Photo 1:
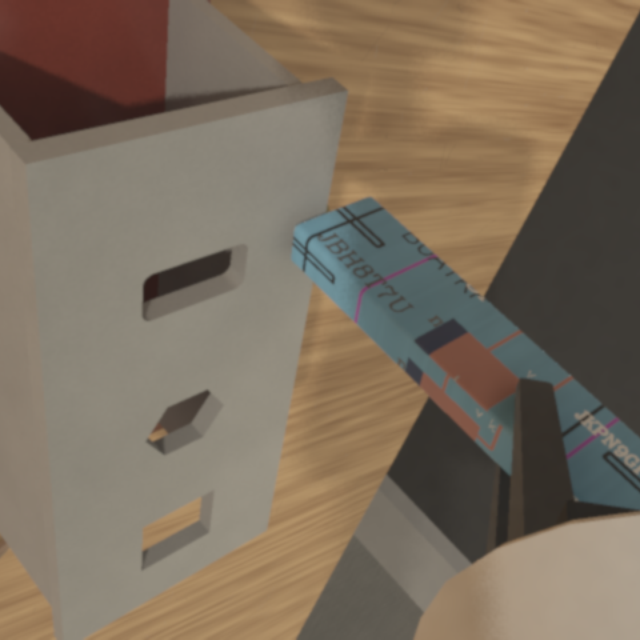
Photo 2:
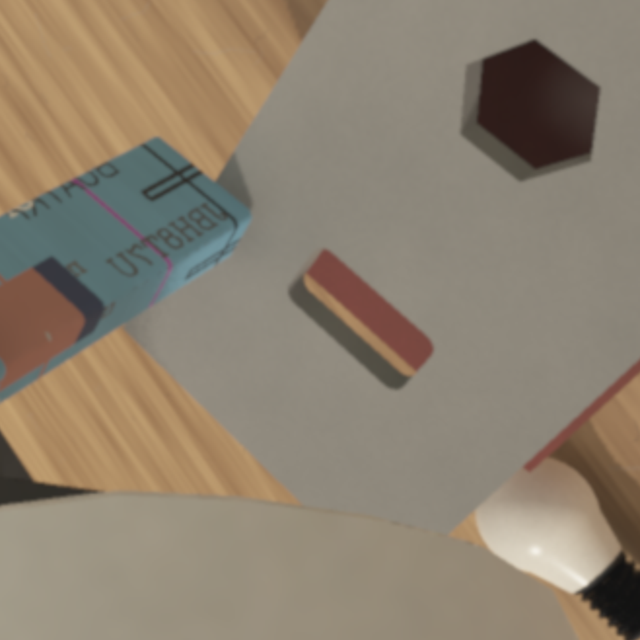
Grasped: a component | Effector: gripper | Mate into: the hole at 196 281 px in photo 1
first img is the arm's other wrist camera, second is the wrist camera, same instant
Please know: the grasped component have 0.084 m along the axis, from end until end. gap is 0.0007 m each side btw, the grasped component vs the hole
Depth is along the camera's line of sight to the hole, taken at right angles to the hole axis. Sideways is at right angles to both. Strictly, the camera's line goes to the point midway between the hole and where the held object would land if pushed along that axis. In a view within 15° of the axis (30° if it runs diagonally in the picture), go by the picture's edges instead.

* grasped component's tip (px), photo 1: [329, 225]
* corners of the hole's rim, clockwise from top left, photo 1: [142, 277], [248, 241], [243, 286], [141, 324]
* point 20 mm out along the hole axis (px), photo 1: [267, 356]
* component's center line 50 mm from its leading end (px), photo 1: [515, 400]
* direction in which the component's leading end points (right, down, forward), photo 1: [-0.70, -0.62, 0.36]
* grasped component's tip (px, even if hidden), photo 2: [195, 194]
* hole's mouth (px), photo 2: [358, 318]
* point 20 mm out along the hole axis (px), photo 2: [275, 384]
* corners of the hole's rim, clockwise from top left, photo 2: [320, 242], [439, 346], [395, 395], [282, 293]
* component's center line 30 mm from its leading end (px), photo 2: [57, 273]
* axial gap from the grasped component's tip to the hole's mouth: 0 mm
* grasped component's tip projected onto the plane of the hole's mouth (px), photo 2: [195, 193]
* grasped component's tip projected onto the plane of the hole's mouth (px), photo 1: [328, 224]
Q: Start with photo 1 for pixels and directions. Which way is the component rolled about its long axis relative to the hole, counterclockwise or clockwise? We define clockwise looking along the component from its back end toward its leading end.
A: counterclockwise
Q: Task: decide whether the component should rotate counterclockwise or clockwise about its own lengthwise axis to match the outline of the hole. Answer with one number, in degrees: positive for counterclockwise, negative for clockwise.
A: -3
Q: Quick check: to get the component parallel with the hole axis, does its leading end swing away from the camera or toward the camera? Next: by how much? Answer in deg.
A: away, 1°
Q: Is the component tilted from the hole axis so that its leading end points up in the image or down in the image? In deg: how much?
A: 0°
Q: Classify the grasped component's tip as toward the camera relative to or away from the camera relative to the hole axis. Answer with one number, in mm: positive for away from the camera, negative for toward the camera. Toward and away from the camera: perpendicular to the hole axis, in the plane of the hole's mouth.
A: 15
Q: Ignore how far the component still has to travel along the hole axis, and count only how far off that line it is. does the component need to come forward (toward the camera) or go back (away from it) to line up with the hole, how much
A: forward, 15 mm
